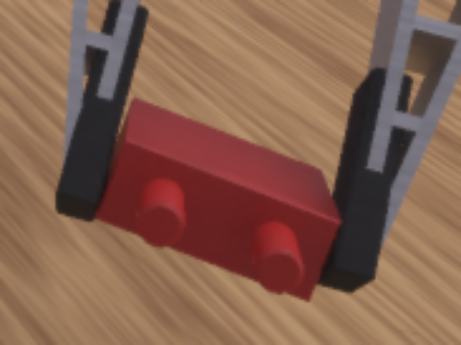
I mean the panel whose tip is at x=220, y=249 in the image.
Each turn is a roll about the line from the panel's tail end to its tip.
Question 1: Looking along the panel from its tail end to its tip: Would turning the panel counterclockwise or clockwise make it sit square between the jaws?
clockwise

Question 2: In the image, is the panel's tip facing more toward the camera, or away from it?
toward
